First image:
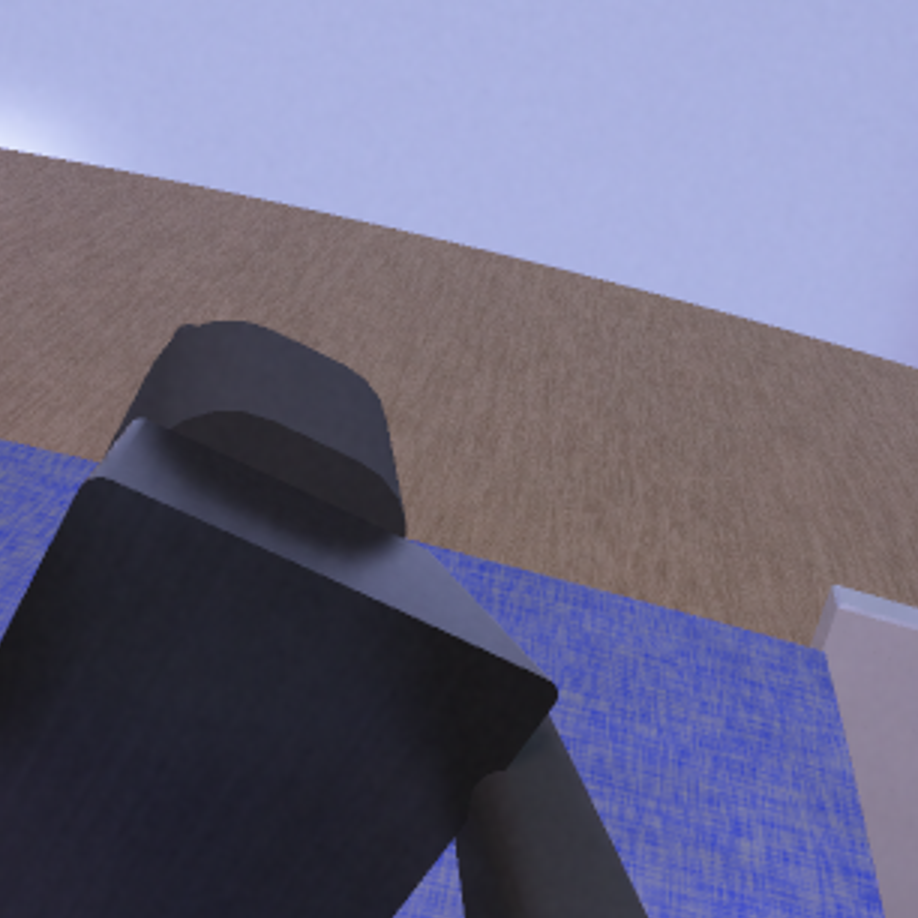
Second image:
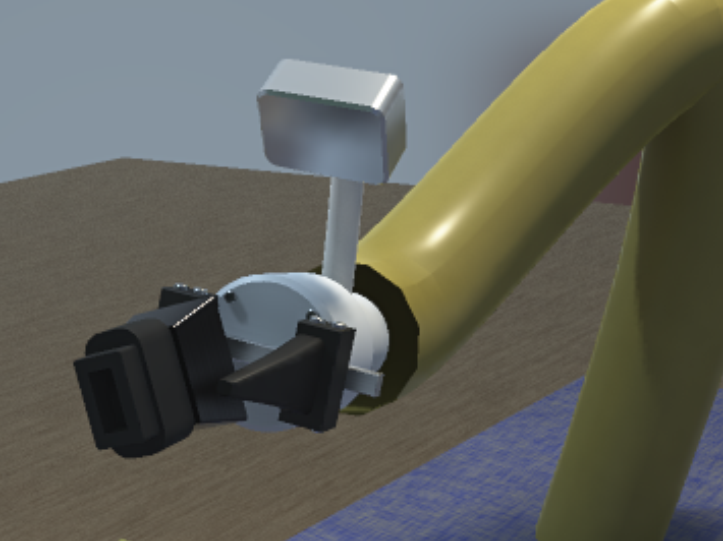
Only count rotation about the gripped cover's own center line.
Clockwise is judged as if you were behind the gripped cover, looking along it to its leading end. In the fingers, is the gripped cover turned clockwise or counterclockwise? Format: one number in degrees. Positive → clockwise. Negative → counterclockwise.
26
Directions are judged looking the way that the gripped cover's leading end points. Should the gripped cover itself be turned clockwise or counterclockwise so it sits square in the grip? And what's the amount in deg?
26° counterclockwise
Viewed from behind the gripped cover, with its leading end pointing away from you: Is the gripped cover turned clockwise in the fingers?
yes
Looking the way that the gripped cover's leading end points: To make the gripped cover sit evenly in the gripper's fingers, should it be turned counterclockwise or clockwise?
counterclockwise
